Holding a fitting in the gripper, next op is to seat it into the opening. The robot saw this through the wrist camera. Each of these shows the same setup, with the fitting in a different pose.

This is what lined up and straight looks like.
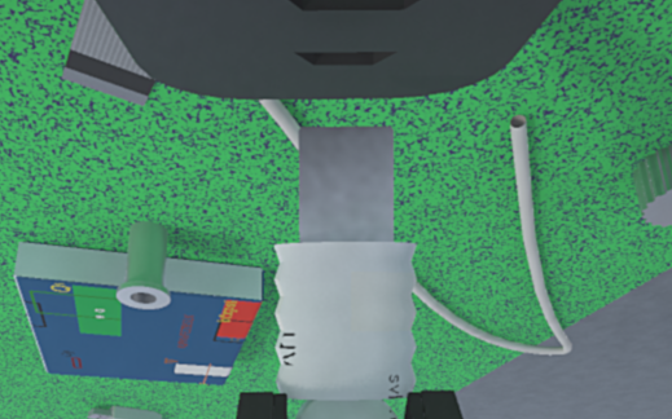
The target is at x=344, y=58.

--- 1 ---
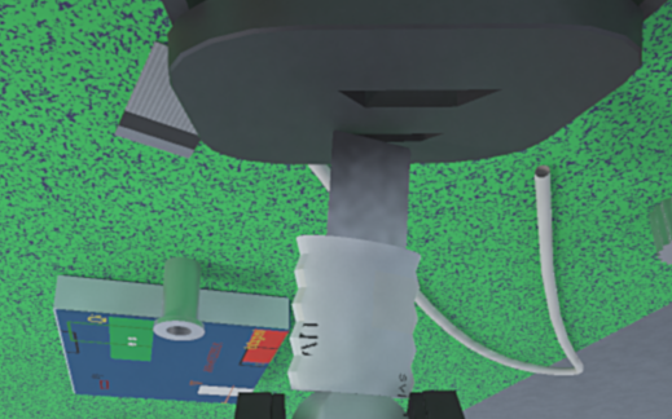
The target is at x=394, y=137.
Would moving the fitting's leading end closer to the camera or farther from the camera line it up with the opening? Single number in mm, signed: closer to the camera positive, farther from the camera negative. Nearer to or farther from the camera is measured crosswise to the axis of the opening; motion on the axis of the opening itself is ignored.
-2

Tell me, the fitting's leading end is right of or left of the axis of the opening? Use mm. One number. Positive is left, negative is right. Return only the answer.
5

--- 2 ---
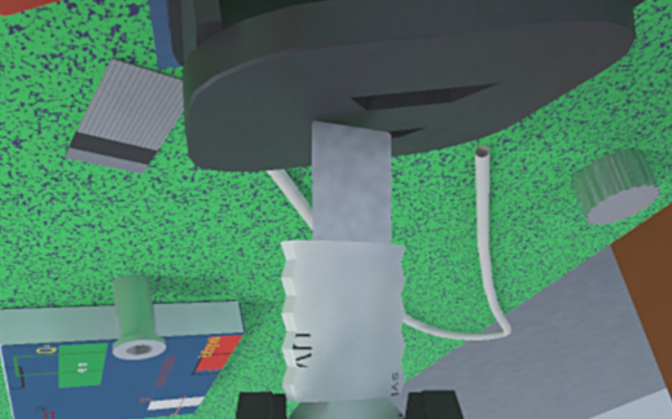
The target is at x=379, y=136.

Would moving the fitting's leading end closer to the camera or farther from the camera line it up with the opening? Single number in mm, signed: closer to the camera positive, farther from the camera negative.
-13

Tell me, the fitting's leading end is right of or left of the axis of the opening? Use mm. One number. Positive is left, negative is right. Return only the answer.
6

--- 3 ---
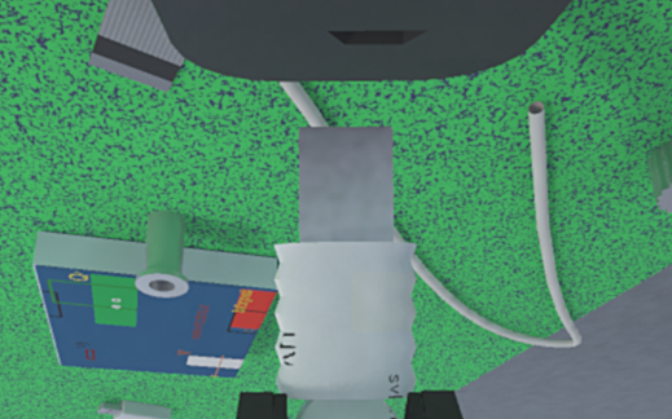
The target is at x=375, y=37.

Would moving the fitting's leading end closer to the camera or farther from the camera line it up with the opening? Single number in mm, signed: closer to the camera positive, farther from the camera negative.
-3

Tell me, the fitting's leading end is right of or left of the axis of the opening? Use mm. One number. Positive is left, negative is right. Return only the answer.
5

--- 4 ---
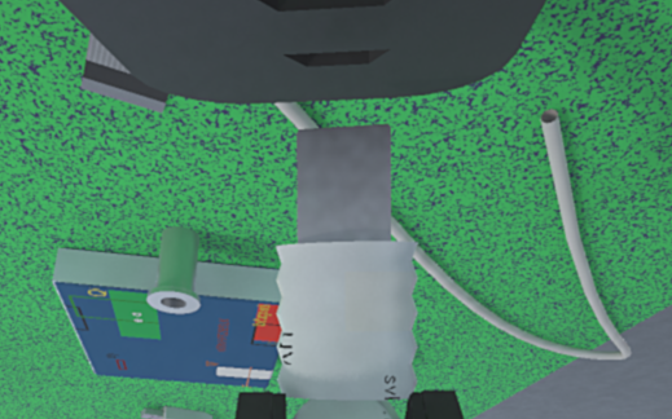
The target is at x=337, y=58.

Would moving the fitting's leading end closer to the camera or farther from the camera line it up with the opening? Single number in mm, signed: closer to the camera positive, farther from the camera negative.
4

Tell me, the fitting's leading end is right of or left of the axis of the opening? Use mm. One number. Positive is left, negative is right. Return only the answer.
-1

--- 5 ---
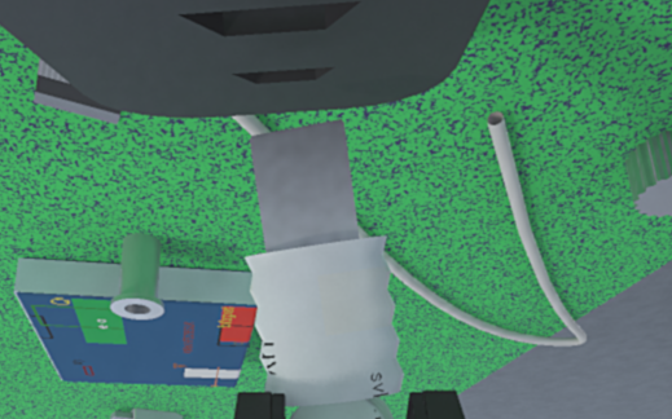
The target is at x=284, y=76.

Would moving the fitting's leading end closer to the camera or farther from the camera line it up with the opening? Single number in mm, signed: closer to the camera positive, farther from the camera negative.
-2

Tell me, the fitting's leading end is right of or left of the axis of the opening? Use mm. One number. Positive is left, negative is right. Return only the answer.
-2

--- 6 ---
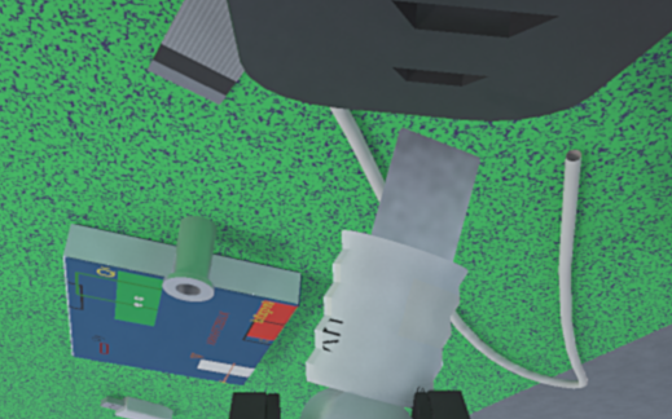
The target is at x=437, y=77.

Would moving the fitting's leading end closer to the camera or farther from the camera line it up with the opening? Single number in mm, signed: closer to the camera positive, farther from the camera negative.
-3

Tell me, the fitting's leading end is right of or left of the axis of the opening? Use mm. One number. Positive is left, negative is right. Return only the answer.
-1

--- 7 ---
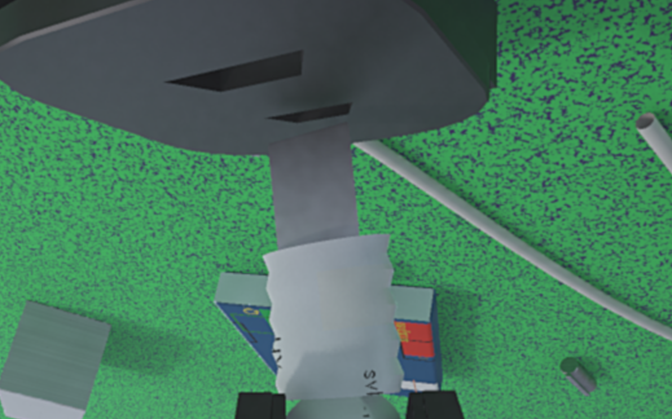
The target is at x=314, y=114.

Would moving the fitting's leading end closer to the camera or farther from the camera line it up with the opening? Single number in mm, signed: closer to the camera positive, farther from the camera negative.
0

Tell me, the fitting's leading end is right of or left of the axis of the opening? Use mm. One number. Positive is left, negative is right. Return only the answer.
0
